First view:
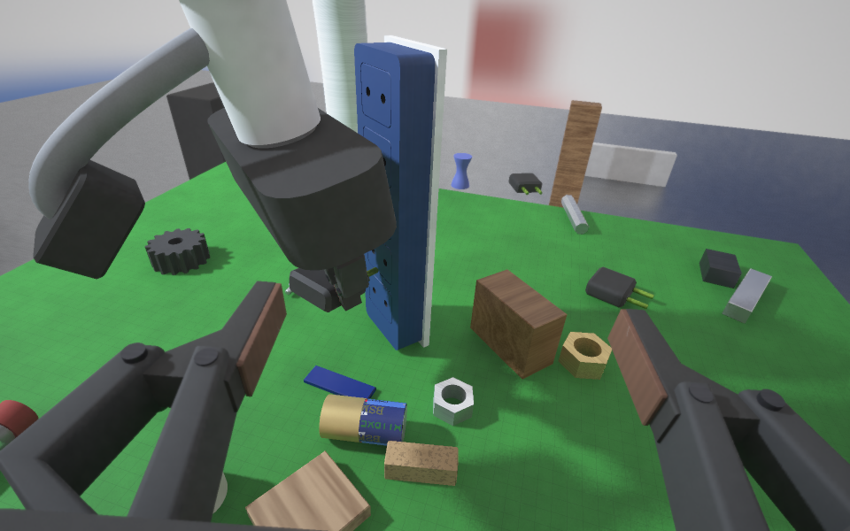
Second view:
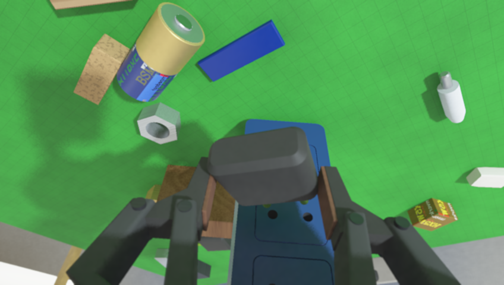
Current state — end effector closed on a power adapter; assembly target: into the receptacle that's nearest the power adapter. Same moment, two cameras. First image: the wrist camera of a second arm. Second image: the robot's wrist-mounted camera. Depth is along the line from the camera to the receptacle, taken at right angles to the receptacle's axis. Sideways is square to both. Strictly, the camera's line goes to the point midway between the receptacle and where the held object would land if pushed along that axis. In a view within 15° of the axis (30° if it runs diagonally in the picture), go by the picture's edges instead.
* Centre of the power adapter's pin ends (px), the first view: (366, 264)
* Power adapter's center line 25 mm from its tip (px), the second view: (272, 181)
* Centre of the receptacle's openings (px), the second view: (290, 215)
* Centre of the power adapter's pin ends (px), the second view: (285, 202)
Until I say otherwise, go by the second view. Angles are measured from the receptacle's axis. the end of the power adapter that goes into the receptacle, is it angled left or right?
right
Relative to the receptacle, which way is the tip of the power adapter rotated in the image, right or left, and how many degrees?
Right, 18 degrees
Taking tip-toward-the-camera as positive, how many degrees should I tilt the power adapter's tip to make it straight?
14 degrees
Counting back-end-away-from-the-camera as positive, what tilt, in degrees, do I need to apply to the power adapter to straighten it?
14 degrees
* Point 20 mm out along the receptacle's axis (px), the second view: (296, 196)
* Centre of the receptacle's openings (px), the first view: (379, 256)
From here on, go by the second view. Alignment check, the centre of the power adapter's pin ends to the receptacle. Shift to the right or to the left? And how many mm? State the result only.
4.3 mm right
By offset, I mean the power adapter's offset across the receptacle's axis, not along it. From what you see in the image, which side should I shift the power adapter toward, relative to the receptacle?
The right
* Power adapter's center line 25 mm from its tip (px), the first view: (340, 276)
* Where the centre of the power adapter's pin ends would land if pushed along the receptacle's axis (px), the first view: (381, 260)
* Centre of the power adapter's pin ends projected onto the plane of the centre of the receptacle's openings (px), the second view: (282, 213)
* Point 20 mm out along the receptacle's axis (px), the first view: (353, 263)
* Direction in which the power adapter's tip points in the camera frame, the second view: [0.31, 0.54, 0.78]
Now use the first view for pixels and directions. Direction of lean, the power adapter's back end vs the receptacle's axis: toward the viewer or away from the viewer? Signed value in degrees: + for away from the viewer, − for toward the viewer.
-22
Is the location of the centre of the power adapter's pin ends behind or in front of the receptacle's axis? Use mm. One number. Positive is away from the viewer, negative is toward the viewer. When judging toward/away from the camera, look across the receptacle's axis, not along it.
-3.1
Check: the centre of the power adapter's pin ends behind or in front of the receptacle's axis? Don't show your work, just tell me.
In front
